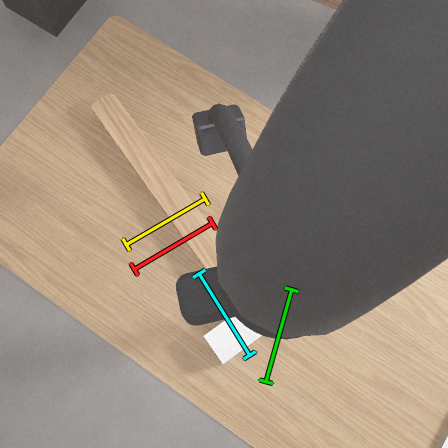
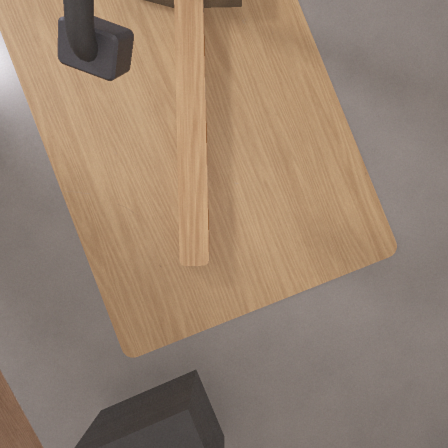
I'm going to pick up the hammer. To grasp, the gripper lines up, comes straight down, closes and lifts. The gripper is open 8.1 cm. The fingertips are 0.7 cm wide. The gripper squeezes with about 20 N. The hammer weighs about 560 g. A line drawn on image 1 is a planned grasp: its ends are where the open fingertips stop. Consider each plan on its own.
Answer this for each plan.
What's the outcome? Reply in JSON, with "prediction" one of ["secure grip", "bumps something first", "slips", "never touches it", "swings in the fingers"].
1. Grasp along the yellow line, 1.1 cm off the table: {"prediction": "swings in the fingers"}
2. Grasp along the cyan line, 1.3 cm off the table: {"prediction": "secure grip"}
